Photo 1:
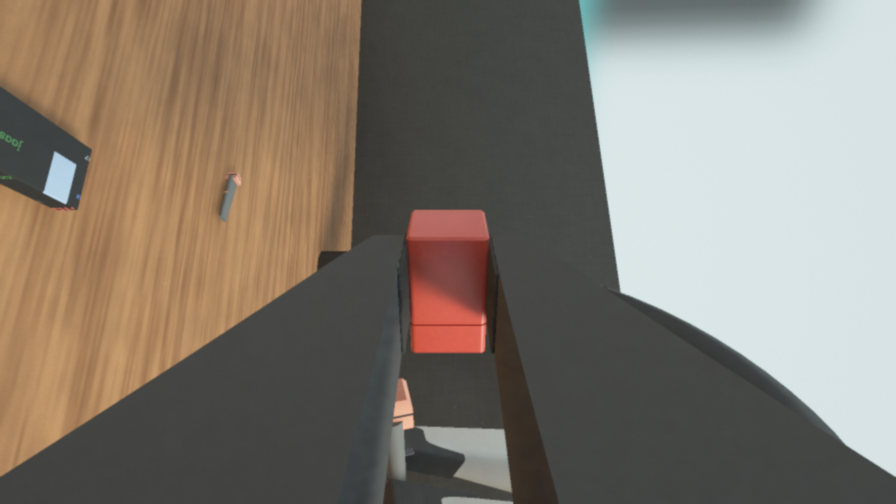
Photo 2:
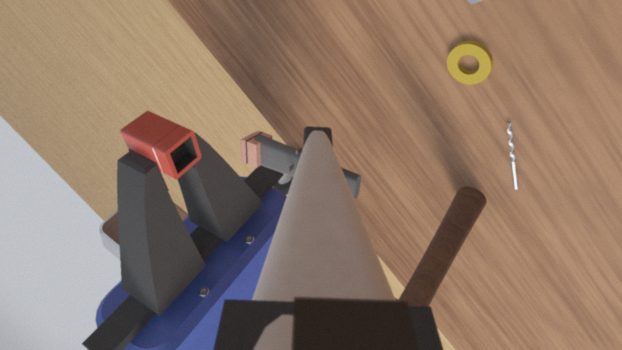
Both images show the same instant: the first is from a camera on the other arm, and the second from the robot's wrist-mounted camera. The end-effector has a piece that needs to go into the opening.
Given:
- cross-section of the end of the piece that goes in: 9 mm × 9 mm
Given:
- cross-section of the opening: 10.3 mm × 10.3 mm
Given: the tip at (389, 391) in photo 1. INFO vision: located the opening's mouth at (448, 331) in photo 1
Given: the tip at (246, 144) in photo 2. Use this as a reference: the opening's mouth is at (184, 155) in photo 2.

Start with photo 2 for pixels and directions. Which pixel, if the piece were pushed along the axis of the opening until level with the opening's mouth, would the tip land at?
(207, 127)
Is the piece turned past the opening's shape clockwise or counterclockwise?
clockwise
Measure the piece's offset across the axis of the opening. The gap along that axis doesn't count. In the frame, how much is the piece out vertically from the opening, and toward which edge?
13.1 mm, toward the top edge
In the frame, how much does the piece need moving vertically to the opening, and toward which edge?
13.1 mm, toward the bottom edge
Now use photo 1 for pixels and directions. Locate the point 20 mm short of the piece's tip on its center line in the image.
(394, 449)
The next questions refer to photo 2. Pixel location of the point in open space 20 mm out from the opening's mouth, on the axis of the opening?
(225, 175)
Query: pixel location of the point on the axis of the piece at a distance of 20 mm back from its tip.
(292, 162)
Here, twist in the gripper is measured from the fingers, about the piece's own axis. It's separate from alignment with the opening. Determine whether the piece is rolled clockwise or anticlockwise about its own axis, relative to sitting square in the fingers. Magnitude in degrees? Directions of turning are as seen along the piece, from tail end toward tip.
0.0°
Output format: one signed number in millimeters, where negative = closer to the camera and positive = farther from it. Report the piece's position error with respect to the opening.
4.9
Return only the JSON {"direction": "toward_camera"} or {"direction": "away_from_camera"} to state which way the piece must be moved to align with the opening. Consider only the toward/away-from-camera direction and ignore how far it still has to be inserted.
{"direction": "toward_camera"}
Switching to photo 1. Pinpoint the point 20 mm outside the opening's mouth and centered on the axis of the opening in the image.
(448, 405)
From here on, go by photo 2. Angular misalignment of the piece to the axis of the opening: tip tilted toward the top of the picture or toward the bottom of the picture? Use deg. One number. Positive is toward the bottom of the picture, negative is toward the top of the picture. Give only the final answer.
2.1
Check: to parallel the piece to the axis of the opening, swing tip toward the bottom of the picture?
no
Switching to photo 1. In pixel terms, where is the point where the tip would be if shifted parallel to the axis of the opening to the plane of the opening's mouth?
(384, 321)
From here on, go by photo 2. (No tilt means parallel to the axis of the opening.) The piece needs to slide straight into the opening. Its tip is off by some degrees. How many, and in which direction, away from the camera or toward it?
3.1 degrees, away from the camera.
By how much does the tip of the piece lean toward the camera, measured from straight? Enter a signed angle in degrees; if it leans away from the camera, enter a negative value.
-3.1°
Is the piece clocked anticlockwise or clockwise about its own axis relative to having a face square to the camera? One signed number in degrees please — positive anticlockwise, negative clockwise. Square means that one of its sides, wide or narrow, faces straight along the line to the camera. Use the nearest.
36.0
